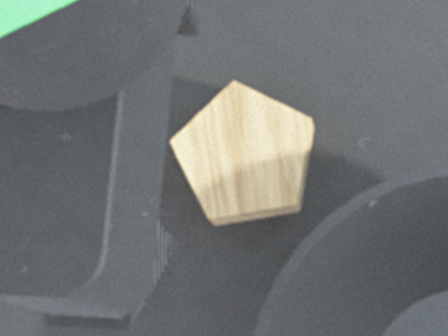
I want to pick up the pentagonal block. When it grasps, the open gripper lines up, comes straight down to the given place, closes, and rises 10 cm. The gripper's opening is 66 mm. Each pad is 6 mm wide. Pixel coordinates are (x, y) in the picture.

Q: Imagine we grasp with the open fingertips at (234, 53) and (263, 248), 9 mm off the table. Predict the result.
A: It's held firmly, and lifts cleanly.
